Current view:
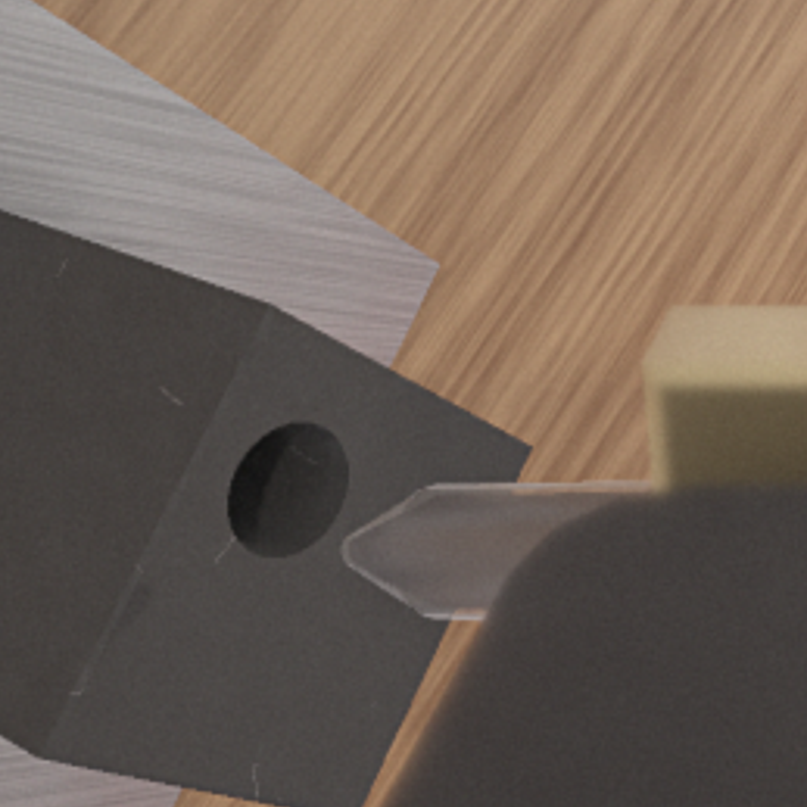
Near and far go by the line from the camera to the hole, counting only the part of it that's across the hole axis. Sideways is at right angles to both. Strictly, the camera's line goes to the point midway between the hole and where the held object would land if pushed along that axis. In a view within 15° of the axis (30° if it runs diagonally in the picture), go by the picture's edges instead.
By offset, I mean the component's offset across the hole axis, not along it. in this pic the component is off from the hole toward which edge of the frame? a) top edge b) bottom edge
b

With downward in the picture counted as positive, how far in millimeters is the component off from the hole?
+3.5 mm

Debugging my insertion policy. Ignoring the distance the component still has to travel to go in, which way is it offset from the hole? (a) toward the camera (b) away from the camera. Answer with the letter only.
a

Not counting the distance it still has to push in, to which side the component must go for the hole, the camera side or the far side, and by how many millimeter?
To the far side, 1.1 mm.

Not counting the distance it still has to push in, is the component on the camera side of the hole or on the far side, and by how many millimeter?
On the camera side, 1.1 mm.

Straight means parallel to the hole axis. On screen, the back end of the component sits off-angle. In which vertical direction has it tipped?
Up

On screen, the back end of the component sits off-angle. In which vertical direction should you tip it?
Down
